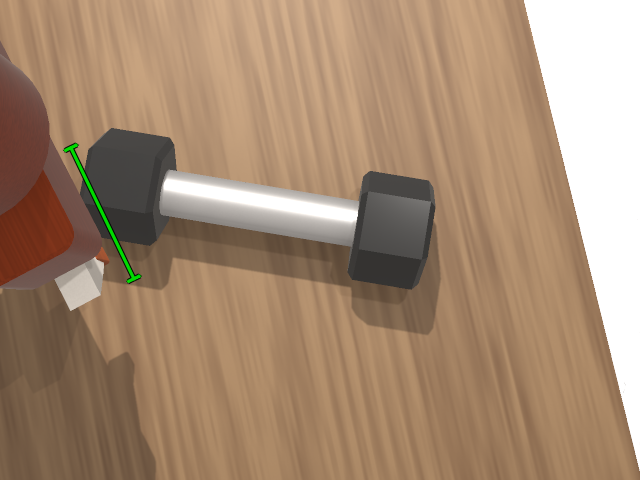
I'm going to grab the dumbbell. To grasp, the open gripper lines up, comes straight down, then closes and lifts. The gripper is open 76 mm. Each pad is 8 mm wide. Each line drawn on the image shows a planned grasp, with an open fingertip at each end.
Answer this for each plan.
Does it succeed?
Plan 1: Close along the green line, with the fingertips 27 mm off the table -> No
